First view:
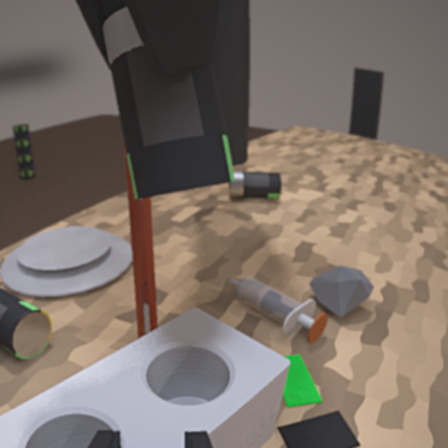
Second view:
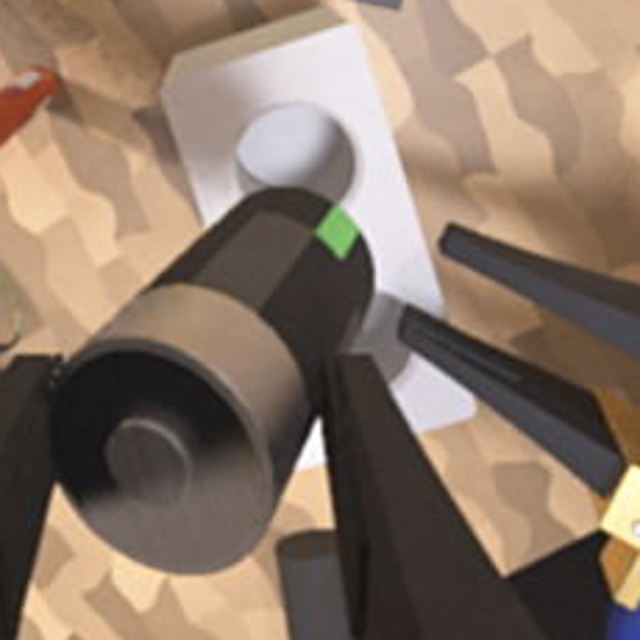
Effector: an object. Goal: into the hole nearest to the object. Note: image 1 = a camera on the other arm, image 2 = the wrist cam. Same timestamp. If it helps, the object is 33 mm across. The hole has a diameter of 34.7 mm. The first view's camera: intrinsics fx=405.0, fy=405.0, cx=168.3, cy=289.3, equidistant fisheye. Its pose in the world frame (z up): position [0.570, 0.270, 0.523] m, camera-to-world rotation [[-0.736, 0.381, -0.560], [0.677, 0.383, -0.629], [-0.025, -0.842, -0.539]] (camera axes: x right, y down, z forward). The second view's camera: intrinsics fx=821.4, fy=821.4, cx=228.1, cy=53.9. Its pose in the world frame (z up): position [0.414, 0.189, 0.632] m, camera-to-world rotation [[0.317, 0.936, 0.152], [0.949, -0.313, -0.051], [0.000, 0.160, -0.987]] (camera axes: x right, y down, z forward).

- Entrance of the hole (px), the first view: [188, 370]
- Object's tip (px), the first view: [185, 190]
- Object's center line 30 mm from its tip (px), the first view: [168, 102]
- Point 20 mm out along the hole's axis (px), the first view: [188, 332]
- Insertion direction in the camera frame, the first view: [0.02, 0.84, 0.54]
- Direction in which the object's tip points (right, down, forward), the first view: [0.19, 0.96, 0.23]
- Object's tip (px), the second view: [292, 266]
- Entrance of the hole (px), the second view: [296, 167]
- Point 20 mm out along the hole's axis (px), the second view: [302, 190]
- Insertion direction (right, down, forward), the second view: [0.00, -0.16, 0.99]
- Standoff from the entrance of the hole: 73 mm
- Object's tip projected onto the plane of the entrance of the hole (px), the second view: [272, 159]
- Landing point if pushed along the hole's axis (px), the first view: [185, 358]

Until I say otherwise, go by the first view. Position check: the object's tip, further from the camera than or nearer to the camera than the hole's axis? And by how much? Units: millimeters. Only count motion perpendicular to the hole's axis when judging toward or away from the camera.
Further, 7 mm

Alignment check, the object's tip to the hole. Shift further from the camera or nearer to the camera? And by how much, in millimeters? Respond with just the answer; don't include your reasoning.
Nearer, 7 mm

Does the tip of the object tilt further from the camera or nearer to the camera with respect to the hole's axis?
Nearer

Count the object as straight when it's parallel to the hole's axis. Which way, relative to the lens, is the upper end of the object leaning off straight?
Away from the lens

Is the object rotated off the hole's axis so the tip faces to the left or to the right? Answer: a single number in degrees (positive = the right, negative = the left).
10

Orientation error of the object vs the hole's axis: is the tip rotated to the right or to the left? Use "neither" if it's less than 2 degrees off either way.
Right

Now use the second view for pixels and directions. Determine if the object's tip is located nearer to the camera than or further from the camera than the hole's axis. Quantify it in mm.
Nearer, 4 mm

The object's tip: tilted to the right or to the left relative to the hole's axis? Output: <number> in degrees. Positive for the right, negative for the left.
21

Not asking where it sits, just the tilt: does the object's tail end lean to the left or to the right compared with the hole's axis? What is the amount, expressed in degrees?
Left, 21 degrees
